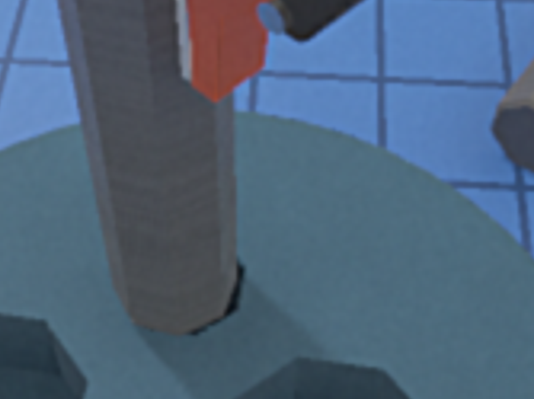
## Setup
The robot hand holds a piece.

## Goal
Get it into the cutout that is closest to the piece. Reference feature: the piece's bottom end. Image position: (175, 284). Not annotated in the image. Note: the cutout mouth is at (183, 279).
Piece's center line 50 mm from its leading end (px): (160, 145)
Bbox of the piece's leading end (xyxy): [121, 239, 229, 332]
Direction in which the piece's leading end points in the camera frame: [0.01, 0.60, 0.80]
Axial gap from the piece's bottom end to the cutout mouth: 1.4 mm
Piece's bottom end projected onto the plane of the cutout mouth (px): (175, 287)
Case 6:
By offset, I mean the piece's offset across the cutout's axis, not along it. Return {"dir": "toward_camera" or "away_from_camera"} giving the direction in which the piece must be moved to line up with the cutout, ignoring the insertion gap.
{"dir": "away_from_camera"}
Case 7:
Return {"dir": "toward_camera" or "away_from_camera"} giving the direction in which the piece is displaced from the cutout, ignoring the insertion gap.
{"dir": "toward_camera"}
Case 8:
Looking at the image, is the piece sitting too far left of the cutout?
Yes
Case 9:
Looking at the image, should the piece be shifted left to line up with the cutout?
No
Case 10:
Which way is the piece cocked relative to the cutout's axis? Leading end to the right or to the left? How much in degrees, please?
Right, 0.2 degrees
